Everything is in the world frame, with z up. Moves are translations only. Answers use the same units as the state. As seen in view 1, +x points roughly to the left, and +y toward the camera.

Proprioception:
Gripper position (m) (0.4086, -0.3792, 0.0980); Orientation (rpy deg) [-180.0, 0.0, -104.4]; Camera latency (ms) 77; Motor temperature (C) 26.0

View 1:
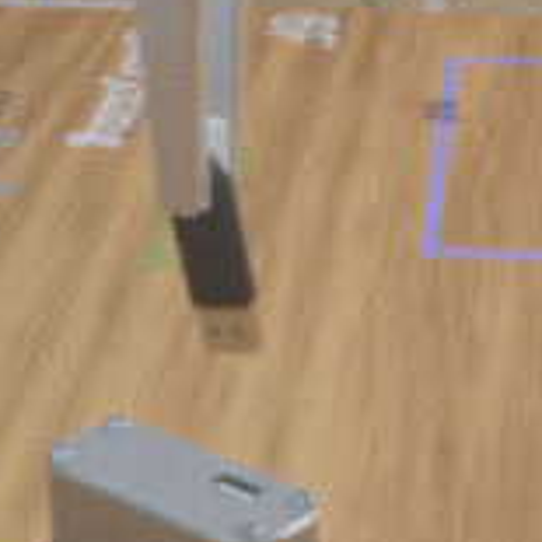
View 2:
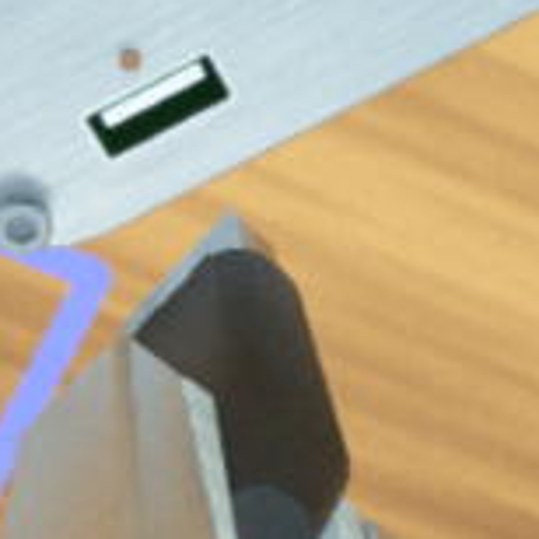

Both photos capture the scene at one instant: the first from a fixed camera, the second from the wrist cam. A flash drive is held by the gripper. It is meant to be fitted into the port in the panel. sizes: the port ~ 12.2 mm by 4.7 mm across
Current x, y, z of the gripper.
(0.4086, -0.3792, 0.0980)
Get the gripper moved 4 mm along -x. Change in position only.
(-0.0040, 0.0000, 0.0000)
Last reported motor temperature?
26.0 C
